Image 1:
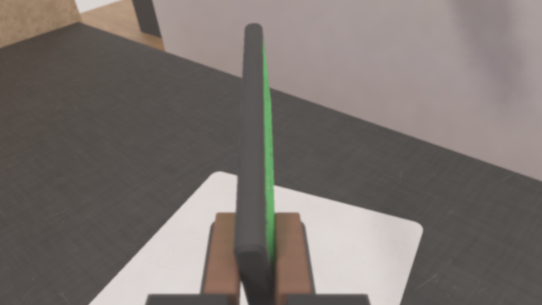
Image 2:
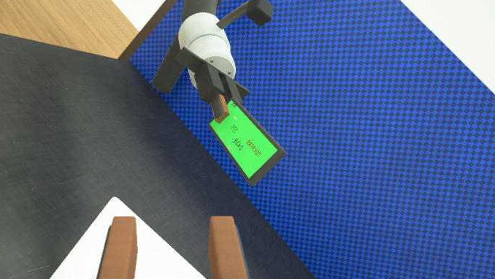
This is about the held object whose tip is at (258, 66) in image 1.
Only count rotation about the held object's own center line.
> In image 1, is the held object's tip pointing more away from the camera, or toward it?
Away
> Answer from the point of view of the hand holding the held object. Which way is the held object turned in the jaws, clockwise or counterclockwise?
Counterclockwise
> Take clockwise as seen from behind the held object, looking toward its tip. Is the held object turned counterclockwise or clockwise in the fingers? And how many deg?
Counterclockwise, 7 degrees
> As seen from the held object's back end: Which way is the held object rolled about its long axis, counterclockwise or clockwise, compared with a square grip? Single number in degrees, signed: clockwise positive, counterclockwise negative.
-7
